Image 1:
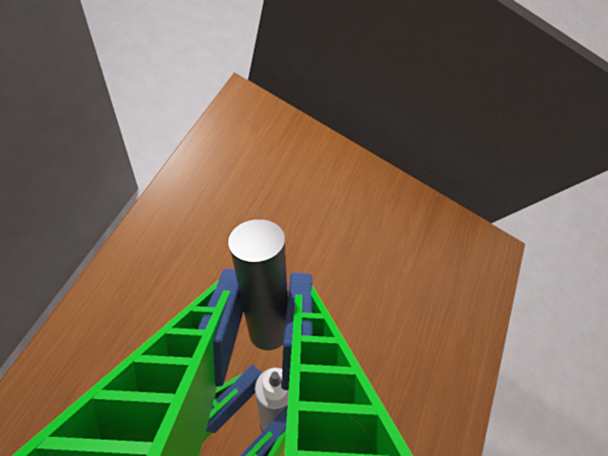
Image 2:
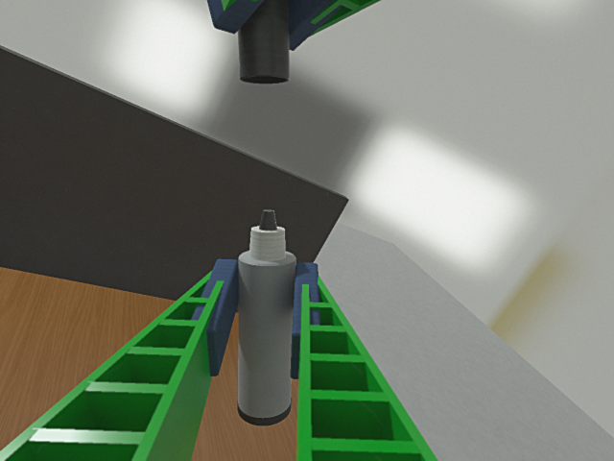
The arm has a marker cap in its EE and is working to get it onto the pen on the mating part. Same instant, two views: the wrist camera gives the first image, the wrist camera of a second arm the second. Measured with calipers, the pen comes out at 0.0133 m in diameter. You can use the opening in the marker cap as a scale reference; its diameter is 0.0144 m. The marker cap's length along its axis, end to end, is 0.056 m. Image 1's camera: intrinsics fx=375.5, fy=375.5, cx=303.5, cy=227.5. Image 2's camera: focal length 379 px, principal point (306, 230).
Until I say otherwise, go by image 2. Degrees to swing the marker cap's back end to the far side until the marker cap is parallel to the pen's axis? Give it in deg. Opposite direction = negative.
0
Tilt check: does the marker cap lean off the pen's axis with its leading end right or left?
right
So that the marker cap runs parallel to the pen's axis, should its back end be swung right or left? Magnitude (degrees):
right, 3°
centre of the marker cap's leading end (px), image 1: (269, 331)
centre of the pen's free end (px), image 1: (274, 375)
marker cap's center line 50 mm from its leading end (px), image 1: (258, 252)
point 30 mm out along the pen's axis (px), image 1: (273, 348)
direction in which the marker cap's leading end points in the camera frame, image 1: [0.00, 0.69, 0.72]
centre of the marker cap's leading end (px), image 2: (265, 80)
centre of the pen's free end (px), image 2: (268, 210)
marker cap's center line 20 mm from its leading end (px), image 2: (262, 13)
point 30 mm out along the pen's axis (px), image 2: (270, 123)
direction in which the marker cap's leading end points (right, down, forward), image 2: [0.01, 0.98, 0.22]
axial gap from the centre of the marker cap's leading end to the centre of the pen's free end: 43.7 mm
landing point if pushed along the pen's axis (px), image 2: (262, 210)
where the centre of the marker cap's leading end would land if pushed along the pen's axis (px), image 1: (271, 372)
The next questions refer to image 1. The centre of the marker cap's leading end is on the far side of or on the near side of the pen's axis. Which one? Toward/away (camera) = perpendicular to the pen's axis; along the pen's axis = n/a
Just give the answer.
far side
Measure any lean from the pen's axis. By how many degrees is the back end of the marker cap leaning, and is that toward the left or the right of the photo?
2°, toward the left.
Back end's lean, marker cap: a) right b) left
b
